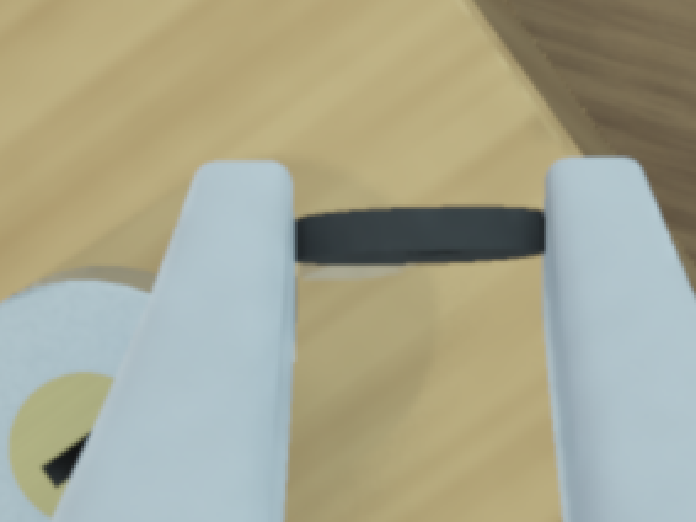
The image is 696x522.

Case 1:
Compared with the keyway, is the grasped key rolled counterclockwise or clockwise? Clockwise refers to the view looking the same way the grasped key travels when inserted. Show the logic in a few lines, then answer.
Across its tip, its midline runs from x=341, y=257 to x=341, y=279
Matched to the keyway, that would run from x=334, y=259 to x=348, y=277
So it's rolled about 35° clockwise
Answer: clockwise

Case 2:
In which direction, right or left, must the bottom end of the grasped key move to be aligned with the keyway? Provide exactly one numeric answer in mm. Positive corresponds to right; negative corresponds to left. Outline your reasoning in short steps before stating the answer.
Tip at x=341, y=268, keyway at x=86, y=450
Gap along the axis ≈ 0.6 mm
Pushed straight in, it lands at x=342, y=267
Its miss has a component of 257.0 px right
Scale that way ≈ 11.05 px/mm
Offset = 257.0 / 11.05 = 23.3 mm
Answer: -23.3

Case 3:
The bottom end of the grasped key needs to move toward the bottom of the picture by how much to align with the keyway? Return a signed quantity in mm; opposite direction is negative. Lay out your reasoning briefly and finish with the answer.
Tip at x=341, y=268, keyway at x=86, y=450
Gap along the axis ≈ 0.6 mm
Pushed straight in, it lands at x=342, y=267
Its miss has a component of 185.1 px toward the top of the picture
Scale that way ≈ 10.99 px/mm
Offset = 185.1 / 10.99 = 16.8 mm
Answer: 16.8

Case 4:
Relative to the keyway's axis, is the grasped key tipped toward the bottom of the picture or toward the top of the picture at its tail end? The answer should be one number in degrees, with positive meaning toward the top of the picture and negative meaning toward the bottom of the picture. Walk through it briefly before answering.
Tip at x=341, y=268
30 mm back along its center line: x=401, y=244
If it were straight, that would be at x=312, y=314
The difference has a component of 68.8 px toward the top of the picture
At about 12.97 px/mm, that's 68.8 / 12.97 = 5.3 mm
Its tail end leans asin(5.3 / 30) = 10° that way, so its tip points toward the bottom of the picture
Answer: 10
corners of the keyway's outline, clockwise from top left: x=40, y=467, x=117, y=411, x=133, y=433, x=56, y=488
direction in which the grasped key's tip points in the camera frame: [-0.17, 0.04, 0.98]
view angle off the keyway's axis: 15 deg
